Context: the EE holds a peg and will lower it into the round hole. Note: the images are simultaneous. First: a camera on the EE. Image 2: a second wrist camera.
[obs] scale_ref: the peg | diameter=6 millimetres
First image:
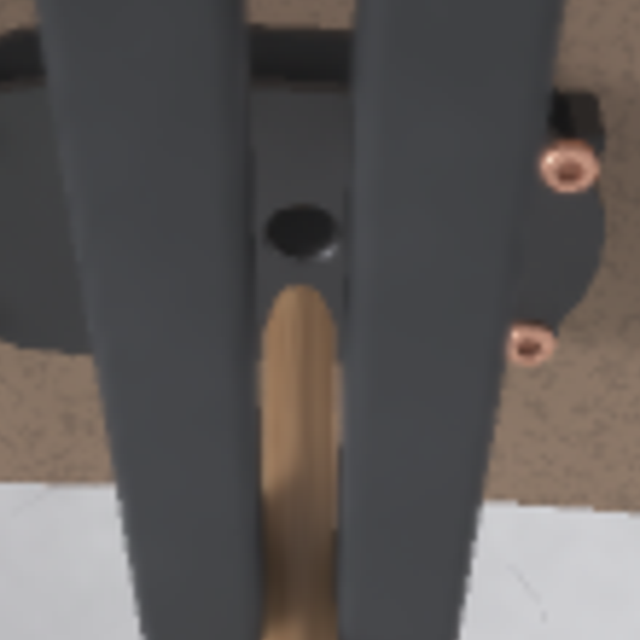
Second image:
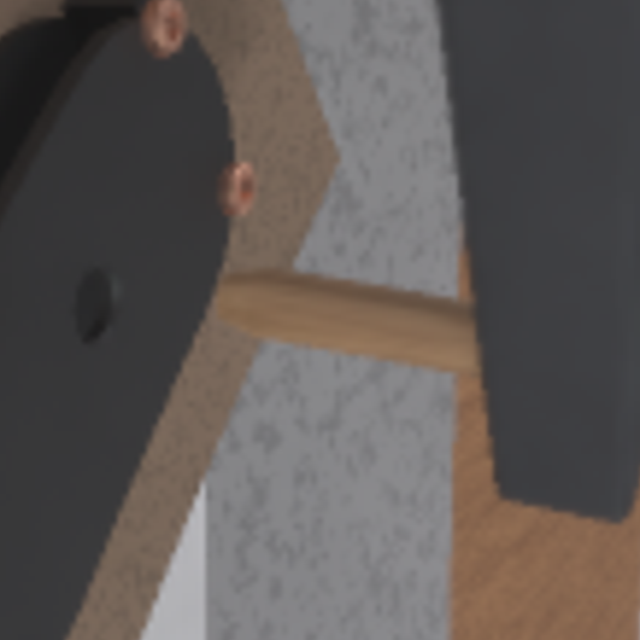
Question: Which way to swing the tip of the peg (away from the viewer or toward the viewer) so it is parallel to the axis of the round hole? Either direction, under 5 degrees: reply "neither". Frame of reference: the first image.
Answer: Away
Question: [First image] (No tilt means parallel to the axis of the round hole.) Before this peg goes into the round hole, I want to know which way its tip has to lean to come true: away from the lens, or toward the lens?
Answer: Away from the lens
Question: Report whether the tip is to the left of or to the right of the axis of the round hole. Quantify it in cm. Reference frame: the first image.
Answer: 0.0 cm
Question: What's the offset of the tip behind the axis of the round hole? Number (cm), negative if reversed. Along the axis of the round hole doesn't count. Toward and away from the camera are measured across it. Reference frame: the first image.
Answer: -0.3
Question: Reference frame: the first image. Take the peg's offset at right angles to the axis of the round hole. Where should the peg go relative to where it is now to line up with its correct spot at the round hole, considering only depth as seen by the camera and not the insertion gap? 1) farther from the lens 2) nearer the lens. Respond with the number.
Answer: 1
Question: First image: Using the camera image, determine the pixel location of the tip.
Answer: [300, 301]
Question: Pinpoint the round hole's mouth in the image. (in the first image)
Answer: [302, 235]
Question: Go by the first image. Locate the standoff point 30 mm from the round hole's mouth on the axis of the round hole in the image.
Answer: [301, 452]
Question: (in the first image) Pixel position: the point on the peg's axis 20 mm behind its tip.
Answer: [300, 481]
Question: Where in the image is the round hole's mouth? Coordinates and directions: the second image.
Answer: [98, 305]
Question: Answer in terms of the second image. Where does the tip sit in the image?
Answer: [225, 296]
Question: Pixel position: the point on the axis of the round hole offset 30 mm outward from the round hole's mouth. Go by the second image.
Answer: [417, 333]
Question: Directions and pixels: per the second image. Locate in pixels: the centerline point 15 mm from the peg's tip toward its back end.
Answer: [399, 325]
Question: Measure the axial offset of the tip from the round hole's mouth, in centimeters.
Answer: 1.4
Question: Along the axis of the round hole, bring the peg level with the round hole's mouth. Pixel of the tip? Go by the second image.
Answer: [82, 285]
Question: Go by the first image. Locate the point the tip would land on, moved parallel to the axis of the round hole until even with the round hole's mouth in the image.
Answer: [300, 208]
